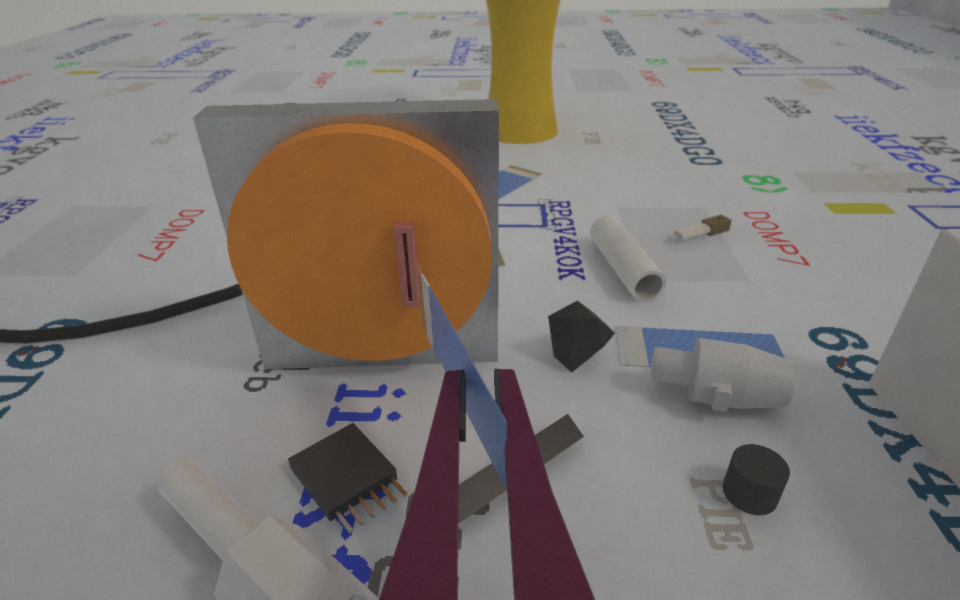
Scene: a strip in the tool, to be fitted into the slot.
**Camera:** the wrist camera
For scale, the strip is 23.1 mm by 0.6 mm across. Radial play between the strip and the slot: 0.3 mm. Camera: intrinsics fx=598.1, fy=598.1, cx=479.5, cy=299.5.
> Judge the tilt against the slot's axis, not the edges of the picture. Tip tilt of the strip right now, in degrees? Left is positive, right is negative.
+21°
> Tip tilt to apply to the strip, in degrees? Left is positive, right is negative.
-21°
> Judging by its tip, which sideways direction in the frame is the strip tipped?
Left
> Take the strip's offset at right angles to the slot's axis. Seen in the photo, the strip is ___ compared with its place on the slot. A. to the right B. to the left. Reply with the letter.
A
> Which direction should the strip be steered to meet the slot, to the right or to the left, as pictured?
It should be steered to the left.
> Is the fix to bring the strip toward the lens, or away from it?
Toward the lens, 2.3 mm.
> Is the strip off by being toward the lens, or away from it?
Away from the lens, 2.3 mm.
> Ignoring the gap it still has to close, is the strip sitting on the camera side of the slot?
No
